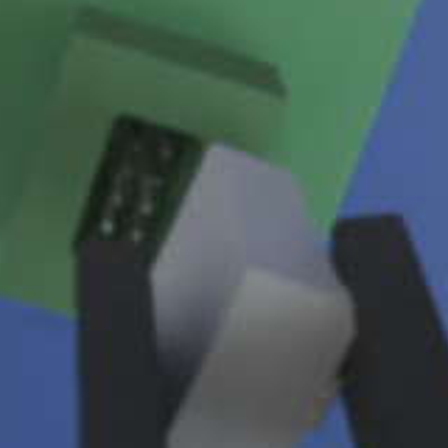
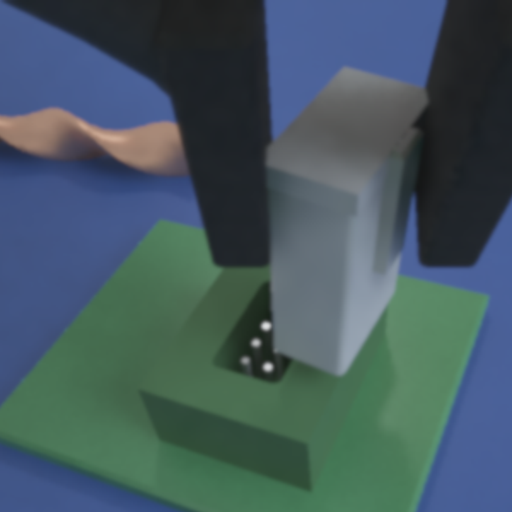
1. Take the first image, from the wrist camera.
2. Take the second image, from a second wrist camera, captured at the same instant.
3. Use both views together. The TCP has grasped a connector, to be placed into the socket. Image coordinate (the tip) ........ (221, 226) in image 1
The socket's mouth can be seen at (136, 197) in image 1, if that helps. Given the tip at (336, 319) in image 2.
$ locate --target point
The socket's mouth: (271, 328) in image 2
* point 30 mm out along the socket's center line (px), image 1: (125, 390)
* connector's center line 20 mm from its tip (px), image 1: (252, 356)
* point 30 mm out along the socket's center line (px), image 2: (237, 74)
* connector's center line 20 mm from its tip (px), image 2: (347, 162)
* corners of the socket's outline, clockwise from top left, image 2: (264, 279), (328, 295), (278, 385), (209, 364)
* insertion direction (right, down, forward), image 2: [0.06, 0.60, 0.80]
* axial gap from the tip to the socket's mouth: 3.3 mm
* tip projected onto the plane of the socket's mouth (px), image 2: (336, 338)
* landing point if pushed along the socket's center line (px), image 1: (219, 210)
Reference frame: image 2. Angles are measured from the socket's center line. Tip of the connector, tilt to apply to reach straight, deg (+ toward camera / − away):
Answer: 2°
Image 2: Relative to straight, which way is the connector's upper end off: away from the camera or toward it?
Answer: Its upper end is off toward the camera.
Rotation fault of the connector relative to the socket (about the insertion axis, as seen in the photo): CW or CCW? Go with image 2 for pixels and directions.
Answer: CW
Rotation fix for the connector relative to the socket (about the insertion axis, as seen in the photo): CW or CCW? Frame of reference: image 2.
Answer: CCW
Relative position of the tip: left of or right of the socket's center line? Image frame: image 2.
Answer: right
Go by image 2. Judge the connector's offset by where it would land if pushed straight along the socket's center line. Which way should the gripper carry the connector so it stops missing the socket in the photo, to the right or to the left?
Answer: It should carry it to the left.
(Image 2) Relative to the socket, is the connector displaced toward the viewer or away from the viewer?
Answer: Toward the viewer
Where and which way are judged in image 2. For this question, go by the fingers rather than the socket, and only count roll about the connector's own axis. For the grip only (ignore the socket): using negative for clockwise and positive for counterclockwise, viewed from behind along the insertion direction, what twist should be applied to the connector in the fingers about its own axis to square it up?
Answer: 28°
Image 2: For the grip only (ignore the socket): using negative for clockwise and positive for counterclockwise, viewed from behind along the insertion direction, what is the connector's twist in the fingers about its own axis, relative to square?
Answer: -28°
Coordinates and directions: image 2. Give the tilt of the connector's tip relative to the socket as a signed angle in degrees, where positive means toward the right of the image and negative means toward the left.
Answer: -3°
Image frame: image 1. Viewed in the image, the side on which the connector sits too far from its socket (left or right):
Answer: Right
